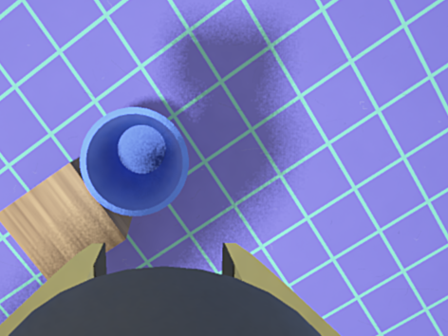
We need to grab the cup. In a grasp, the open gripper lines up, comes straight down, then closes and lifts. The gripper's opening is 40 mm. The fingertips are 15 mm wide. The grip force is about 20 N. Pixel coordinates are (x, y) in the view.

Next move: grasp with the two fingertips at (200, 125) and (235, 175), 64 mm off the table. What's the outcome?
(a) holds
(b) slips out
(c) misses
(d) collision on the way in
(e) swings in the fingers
c
